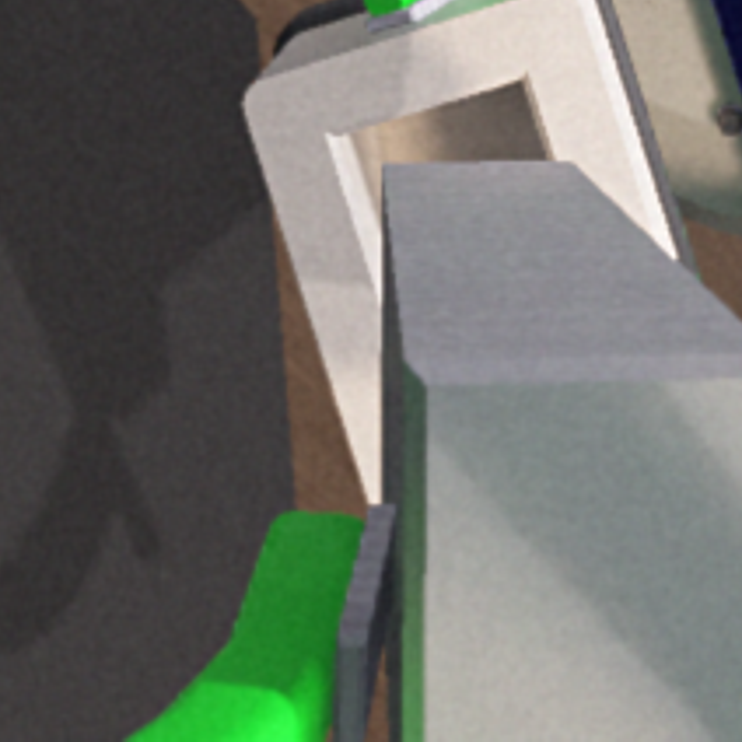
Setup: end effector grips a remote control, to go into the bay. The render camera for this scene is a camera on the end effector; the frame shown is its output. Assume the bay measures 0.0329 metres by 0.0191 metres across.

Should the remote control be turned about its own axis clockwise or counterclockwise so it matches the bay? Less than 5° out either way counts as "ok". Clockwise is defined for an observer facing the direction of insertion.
counterclockwise
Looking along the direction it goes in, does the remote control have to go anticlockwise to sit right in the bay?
Yes
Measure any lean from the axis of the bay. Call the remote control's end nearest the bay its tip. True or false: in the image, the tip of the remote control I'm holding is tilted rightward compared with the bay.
False
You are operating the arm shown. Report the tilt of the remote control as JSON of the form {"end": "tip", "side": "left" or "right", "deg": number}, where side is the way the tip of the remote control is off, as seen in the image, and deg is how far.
{"end": "tip", "side": "left", "deg": 6}
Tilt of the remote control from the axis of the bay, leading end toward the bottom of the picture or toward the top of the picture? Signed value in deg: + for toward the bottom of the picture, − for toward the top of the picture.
7
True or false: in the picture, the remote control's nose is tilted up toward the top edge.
False
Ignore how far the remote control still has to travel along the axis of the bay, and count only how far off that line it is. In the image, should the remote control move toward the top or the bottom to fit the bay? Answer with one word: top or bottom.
top
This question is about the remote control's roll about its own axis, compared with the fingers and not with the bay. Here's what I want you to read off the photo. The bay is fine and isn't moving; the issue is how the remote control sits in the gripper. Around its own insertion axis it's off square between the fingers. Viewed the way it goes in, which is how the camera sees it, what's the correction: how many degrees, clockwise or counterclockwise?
3 degrees clockwise
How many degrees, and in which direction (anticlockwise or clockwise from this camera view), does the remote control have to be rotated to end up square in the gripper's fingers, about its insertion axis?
3°, clockwise
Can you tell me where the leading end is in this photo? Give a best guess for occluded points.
(476, 333)
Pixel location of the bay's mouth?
(479, 268)
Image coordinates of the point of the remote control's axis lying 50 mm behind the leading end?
(510, 442)
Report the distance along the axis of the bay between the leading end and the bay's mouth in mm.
Can't tell exactly when looking along the axis: probably 12 to 37 mm. A side view would help.
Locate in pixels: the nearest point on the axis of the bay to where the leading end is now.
(470, 311)
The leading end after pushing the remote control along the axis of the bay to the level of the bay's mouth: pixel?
(485, 289)
